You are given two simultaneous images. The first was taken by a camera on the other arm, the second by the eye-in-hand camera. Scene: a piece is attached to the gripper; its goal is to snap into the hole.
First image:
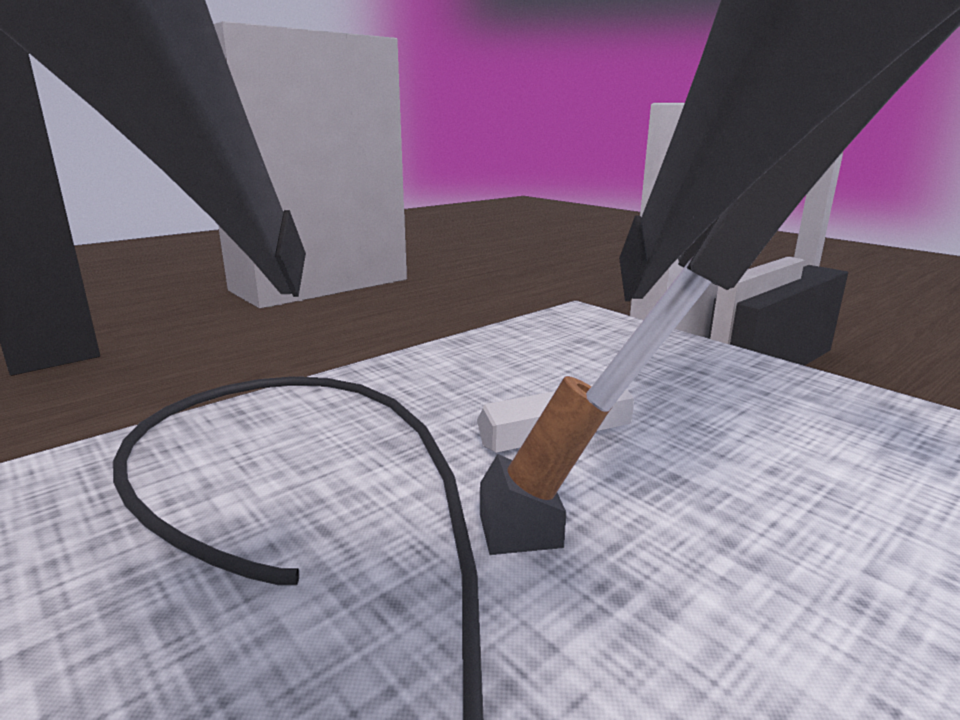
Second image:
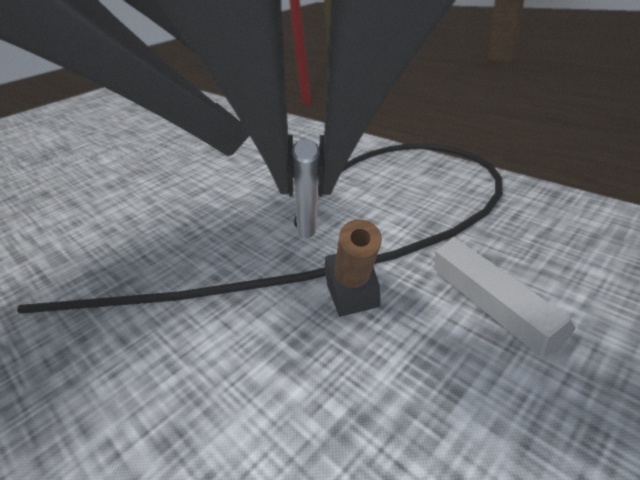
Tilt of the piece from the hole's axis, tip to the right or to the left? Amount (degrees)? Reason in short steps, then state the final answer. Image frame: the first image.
Tip at (596, 404)
30 mm back along its center line: (657, 325)
If it were straight, that would be at (649, 320)
The difference has a component of 9.5 px to the right
At about 3.47 px/mm, that's 9.5 / 3.47 = 2.7 mm
Its back end leans asin(2.7 / 30) = 5° that way, so its tip points to the left
Answer: 5° left

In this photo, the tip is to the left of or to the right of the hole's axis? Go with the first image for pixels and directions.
right

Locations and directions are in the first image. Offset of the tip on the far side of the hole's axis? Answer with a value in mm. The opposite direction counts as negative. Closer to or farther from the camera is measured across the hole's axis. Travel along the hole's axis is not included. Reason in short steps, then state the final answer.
The first image: tip at (596, 404), hole at (588, 391)
The second image: tip at (306, 229), hole at (360, 237)
Let g be the gap along the axis, d the offset away from the first image's camera, and s the offset to the right in the first image
s ≈ 4.3 mm
In the first image it looks -2.2 mm out along the axis: 0.98 g + 0.22 d = -2.2
In the second image it looks -24.3 mm across the axis (right is positive): 1.0 d = -24.3
Solving: g = 3.2 mm, d = -24.3 mm
Answer: -24.3
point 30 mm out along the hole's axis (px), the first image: (635, 317)
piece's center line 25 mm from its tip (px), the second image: (306, 206)
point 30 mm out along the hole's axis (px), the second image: (368, 204)
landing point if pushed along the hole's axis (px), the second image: (306, 232)
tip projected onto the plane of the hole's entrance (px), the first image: (590, 412)
